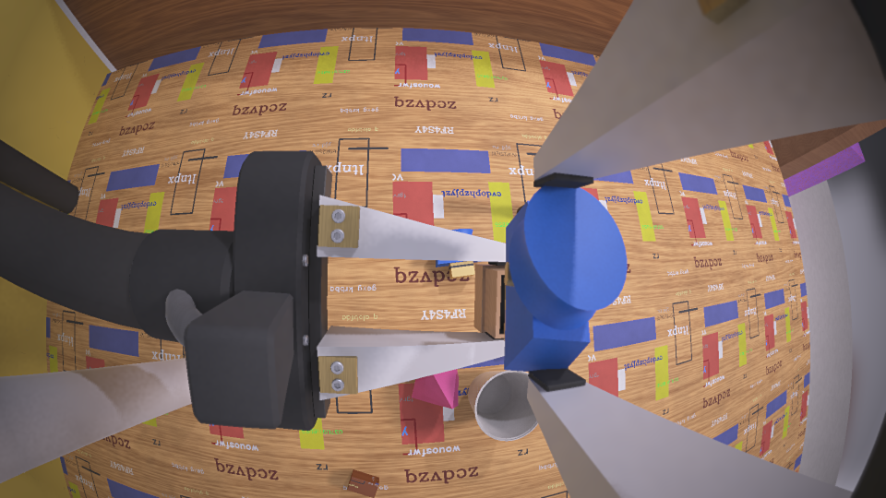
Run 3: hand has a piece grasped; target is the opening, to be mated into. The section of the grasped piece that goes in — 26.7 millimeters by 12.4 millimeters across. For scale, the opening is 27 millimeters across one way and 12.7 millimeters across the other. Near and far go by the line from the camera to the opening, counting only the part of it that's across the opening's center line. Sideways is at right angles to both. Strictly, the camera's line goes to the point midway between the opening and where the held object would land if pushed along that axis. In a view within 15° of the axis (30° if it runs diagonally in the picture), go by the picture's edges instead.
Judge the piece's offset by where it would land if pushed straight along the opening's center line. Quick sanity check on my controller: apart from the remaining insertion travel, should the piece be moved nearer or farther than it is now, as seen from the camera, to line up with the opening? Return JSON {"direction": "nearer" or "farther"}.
{"direction": "farther"}
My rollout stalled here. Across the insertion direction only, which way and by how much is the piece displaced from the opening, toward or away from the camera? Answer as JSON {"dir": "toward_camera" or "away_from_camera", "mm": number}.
{"dir": "toward_camera", "mm": 3.8}
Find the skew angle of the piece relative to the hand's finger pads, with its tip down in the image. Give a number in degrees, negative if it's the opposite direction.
32
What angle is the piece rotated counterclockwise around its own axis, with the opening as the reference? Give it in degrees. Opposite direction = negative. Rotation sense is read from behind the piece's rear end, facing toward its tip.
-10
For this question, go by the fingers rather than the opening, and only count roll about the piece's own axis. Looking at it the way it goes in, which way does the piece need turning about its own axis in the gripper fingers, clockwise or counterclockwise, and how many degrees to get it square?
9° counterclockwise
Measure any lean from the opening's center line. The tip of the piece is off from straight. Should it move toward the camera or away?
toward
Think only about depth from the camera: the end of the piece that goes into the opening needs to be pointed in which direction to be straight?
Toward the camera
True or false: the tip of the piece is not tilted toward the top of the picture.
True
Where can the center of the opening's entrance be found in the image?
(513, 304)
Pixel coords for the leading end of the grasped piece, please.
(518, 312)
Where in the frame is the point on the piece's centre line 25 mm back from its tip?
(542, 284)
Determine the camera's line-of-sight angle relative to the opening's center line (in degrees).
24
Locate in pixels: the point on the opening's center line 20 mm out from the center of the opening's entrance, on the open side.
(532, 312)
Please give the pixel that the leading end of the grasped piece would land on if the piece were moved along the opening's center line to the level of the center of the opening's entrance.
(504, 305)
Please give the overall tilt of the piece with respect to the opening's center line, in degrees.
32
